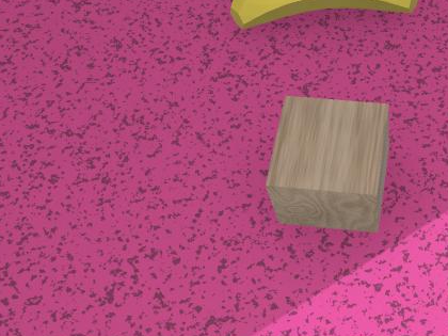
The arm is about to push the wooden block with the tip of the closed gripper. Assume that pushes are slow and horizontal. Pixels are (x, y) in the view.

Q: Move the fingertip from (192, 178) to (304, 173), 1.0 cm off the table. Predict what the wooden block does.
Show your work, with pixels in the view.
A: In the view, it goes mostly right.
The center of mass is at (332, 165). Projected to the push's height, it's at (333, 173).
The push's line passes through the center of mass.
Pushing right, through the center of mass, slides it with almost no turn.
Answer: It slides along with almost no turn.
